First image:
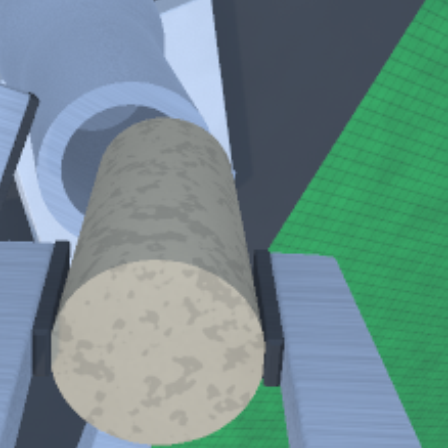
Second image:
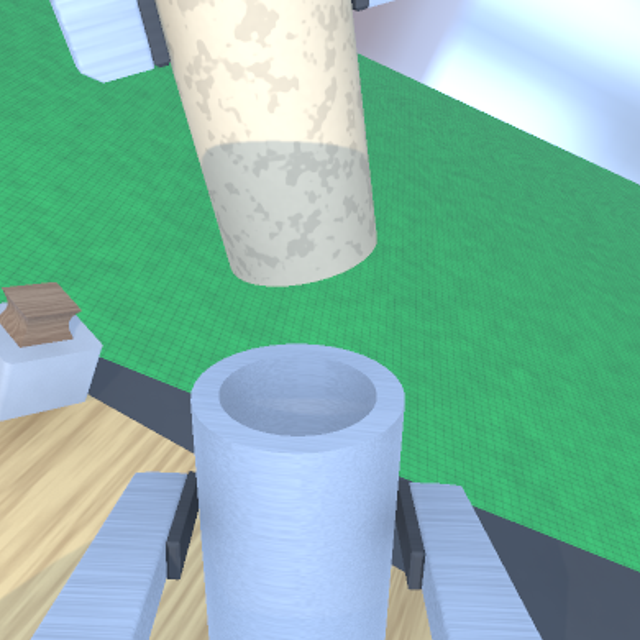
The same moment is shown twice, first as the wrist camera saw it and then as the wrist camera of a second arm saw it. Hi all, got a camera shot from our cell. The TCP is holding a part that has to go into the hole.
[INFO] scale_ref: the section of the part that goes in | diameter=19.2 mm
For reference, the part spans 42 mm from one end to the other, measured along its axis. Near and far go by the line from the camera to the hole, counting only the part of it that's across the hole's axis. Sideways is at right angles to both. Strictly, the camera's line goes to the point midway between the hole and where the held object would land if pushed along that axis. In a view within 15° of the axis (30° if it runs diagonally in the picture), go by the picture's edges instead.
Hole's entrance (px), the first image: (127, 167)
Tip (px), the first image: (165, 181)
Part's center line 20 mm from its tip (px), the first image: (162, 250)
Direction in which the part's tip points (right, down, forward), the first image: [0.01, -0.37, 0.93]
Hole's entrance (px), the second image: (297, 392)
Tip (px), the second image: (303, 250)
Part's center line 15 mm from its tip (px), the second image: (278, 125)
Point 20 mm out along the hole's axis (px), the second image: (298, 239)
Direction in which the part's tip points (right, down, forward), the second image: [0.19, 0.80, 0.57]
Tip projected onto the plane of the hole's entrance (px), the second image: (302, 371)
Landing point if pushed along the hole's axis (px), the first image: (144, 136)

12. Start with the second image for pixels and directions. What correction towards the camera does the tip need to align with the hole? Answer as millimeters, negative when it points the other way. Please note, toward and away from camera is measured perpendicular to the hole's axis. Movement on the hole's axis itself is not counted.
5.5

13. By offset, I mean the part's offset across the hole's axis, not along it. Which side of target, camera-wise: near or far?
Far.

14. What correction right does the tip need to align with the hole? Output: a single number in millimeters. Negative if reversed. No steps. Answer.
-0.6

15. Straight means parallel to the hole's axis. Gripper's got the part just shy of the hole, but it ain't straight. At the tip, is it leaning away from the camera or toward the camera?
Away

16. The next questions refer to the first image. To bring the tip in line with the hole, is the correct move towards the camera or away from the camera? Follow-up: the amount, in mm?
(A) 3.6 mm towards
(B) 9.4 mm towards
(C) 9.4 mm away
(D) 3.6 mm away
D
